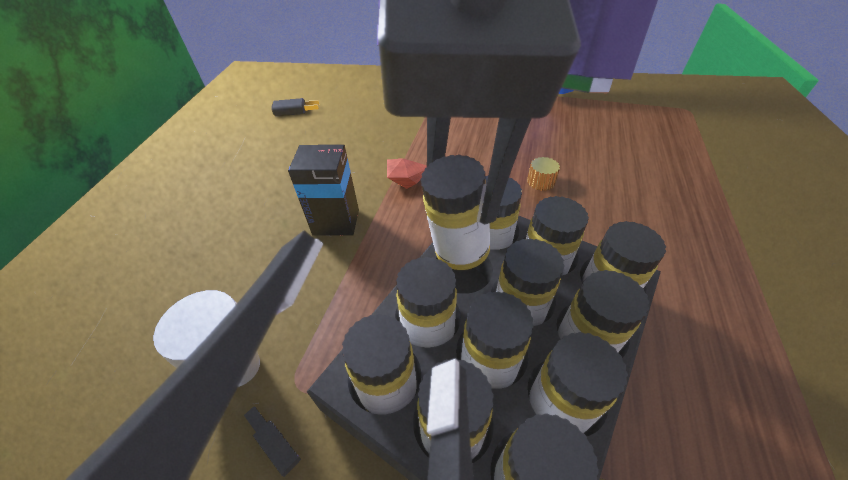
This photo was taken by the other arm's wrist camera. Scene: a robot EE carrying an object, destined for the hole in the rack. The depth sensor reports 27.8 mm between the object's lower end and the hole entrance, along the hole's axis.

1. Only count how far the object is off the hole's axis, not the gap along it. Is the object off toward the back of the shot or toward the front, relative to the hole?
Toward the front

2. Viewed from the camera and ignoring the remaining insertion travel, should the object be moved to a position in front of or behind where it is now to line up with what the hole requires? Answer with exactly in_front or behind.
behind

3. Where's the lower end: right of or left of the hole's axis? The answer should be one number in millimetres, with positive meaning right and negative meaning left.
-1.0

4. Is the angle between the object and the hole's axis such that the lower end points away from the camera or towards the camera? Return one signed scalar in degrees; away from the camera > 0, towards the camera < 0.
4

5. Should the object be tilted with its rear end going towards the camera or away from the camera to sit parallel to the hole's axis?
away

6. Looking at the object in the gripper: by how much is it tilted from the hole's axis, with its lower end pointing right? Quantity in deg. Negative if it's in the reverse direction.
7

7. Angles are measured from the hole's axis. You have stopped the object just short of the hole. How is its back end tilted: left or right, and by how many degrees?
Left, 7°
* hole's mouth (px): (462, 268)
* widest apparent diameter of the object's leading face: 49 px
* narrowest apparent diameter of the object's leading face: 39 px
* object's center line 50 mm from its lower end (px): (455, 198)
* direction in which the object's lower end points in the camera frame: [0.16, 0.61, 0.77]
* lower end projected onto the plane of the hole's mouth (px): (460, 272)
